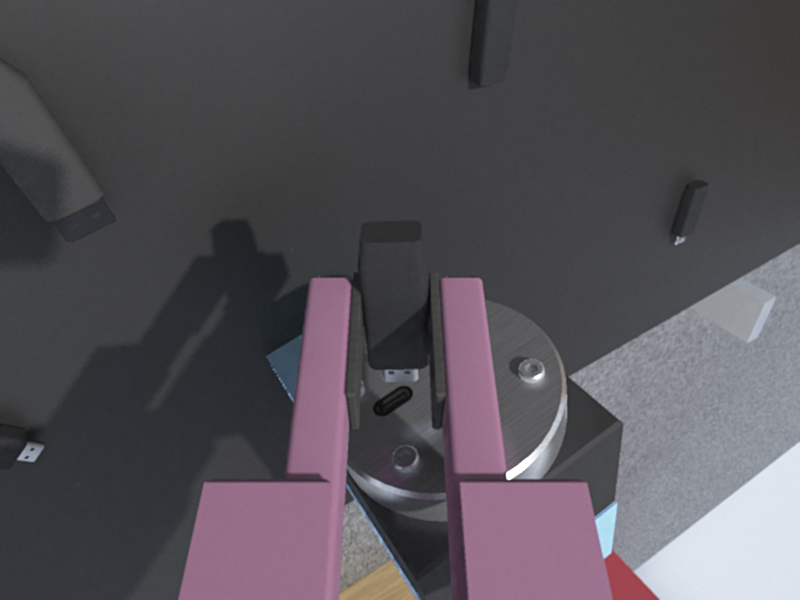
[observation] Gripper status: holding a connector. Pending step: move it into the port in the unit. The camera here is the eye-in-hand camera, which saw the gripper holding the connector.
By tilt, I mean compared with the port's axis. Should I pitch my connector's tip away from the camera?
Yes.

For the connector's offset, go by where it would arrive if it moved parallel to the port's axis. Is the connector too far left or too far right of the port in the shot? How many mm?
Right, 3.4 mm

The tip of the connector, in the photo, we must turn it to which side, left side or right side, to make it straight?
right

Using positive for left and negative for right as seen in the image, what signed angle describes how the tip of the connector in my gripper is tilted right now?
11°

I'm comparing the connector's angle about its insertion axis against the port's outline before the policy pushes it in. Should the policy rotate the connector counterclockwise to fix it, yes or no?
Yes.

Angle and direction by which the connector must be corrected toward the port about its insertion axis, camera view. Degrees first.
33° counterclockwise

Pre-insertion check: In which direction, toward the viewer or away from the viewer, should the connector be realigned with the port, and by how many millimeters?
Away from the viewer, 2.2 mm
